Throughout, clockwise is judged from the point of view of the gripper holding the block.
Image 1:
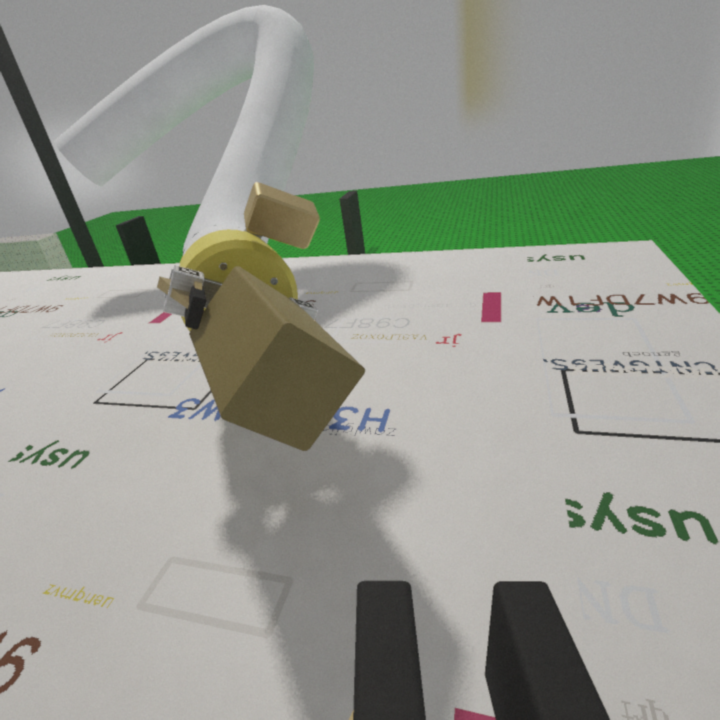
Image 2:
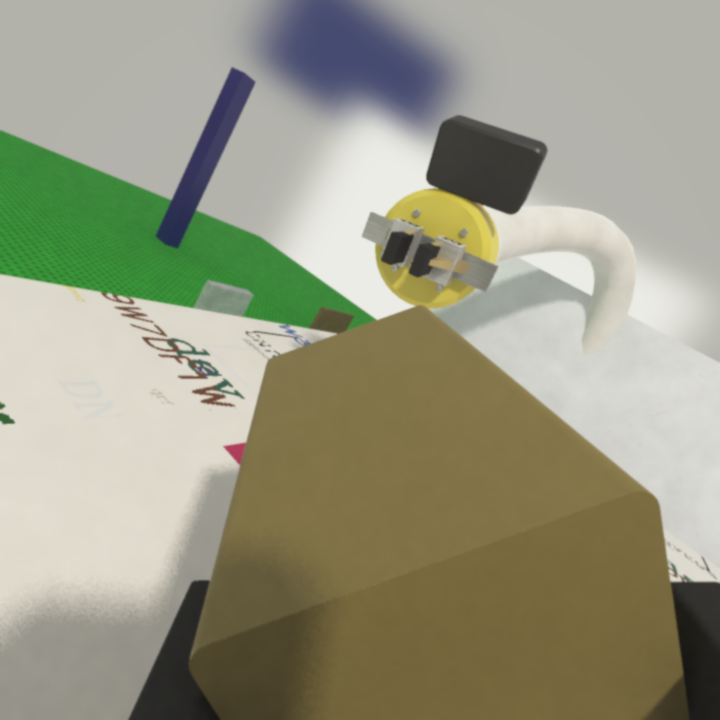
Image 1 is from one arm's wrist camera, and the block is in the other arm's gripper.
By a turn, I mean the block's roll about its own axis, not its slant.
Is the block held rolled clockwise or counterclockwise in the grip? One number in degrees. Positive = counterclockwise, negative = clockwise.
17.7

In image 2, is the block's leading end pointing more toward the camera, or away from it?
Away
